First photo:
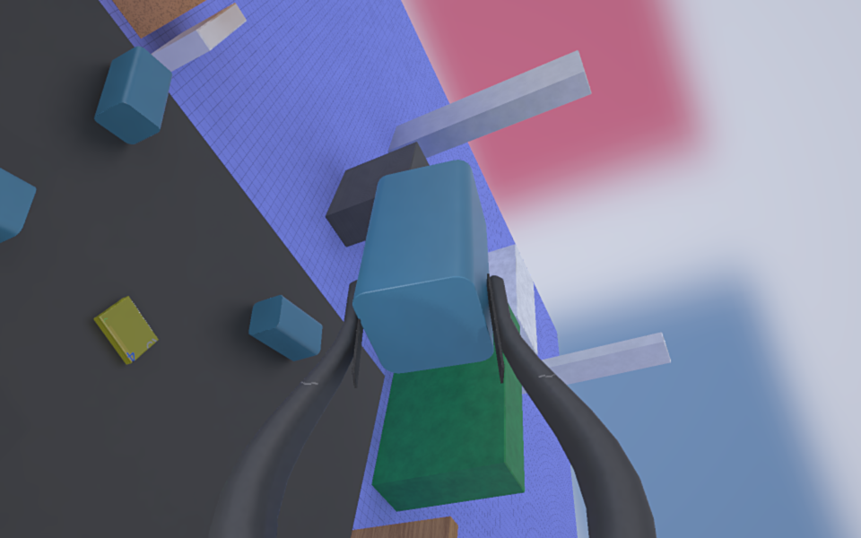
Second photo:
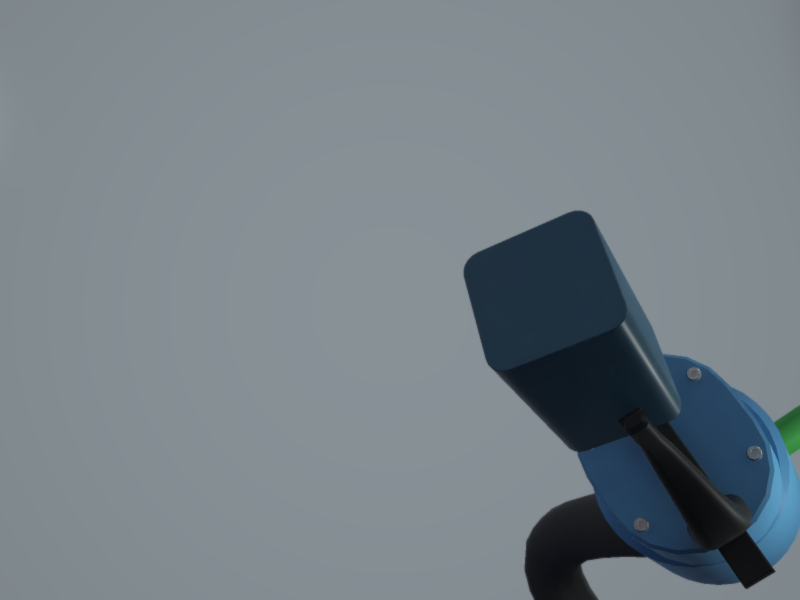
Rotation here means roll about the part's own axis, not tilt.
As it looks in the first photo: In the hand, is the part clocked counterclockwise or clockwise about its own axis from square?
Counterclockwise
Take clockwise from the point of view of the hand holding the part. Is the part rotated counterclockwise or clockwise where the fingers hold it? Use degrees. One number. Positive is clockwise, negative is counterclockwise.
-14
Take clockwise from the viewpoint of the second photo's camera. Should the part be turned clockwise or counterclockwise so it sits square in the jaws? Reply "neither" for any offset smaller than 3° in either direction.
Counterclockwise
